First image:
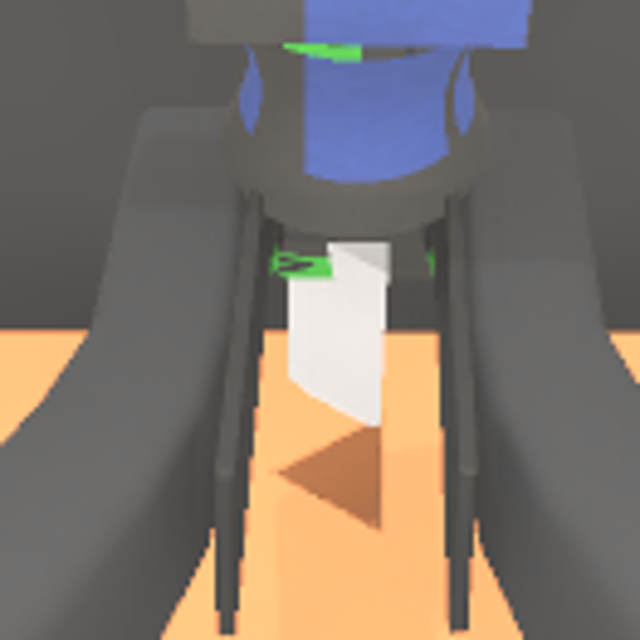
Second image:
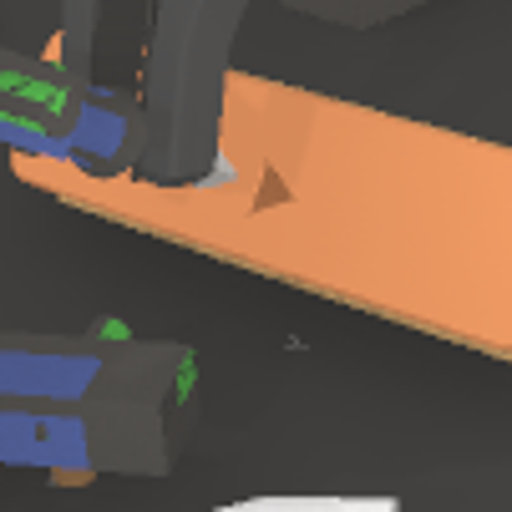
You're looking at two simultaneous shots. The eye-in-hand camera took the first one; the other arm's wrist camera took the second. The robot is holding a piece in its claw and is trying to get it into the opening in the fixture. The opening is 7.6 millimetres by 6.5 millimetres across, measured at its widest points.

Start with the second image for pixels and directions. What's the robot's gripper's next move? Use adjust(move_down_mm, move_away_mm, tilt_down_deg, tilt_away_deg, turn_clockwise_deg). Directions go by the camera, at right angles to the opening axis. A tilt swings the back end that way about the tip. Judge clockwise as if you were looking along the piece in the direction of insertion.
adjust(0.3, -0.1, 0, 0, 0)
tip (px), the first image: (349, 393)
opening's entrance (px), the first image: (345, 470)
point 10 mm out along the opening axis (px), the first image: (348, 387)
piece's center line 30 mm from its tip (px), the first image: (358, 67)
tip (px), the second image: (226, 173)
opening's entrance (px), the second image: (269, 190)
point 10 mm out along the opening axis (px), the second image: (225, 175)
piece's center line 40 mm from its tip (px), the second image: (24, 103)
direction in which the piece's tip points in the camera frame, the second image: [0.58, 0.29, 0.76]
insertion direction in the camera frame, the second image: [0.58, 0.29, 0.76]
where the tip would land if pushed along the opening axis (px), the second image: (269, 188)
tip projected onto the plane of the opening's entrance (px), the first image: (347, 474)
